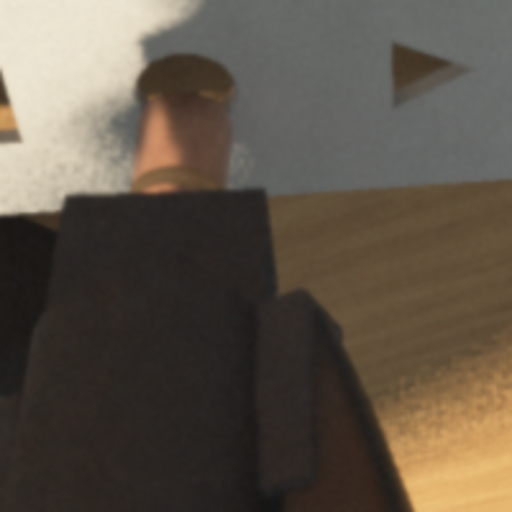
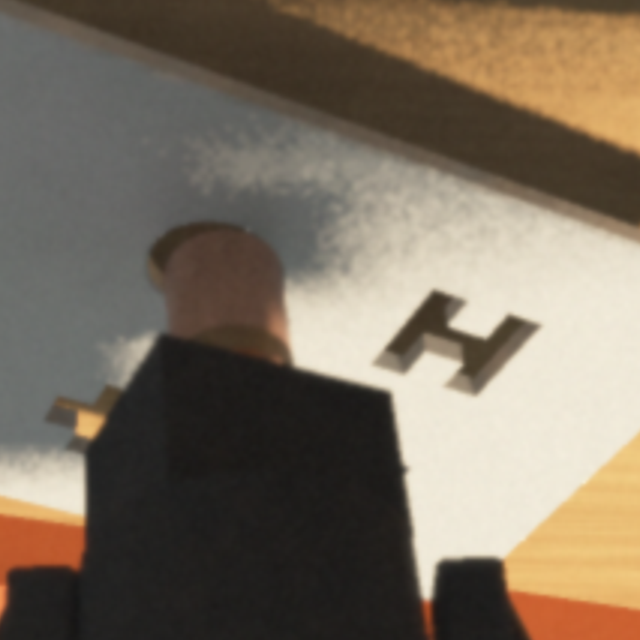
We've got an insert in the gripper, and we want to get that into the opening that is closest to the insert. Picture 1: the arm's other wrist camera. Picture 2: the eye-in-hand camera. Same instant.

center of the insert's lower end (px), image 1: (185, 122)
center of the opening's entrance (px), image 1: (185, 92)
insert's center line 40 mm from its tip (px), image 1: (156, 443)
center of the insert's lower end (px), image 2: (223, 270)
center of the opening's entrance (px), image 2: (209, 267)
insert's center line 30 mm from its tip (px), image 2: (248, 560)
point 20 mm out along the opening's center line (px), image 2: (208, 448)
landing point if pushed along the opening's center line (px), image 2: (223, 251)
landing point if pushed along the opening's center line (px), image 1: (185, 108)
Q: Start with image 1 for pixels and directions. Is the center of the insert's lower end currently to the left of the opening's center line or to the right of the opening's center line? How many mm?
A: right, 0.1 mm
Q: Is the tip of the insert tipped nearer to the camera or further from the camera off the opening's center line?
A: nearer
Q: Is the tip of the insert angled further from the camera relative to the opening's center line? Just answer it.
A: no
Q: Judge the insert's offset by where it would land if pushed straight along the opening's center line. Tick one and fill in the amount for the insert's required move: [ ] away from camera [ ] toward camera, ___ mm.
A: Toward camera, 2.5 mm
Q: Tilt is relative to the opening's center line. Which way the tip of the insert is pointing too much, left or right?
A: It points too much to the right.
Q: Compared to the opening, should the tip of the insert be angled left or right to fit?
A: Left.
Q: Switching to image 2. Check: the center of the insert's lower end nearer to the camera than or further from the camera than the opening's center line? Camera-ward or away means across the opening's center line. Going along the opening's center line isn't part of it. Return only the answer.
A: nearer
